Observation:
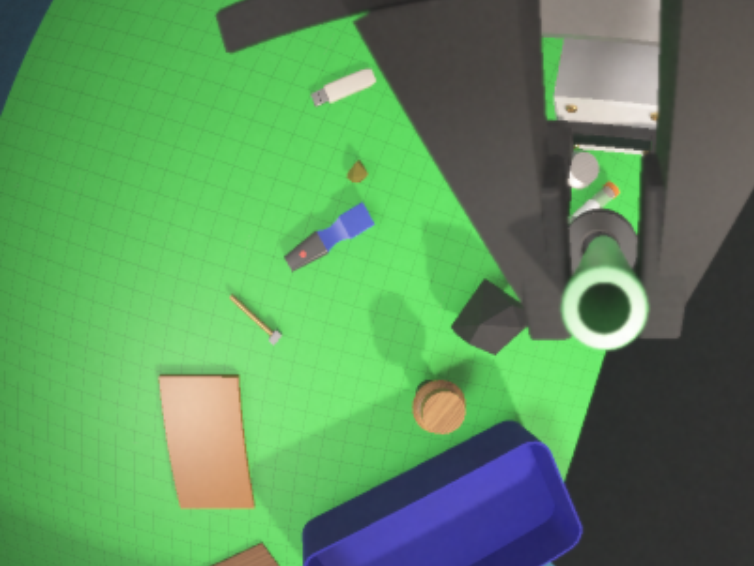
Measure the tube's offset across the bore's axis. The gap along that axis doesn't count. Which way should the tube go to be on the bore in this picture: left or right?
left
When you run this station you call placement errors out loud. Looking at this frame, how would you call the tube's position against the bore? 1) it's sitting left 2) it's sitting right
2
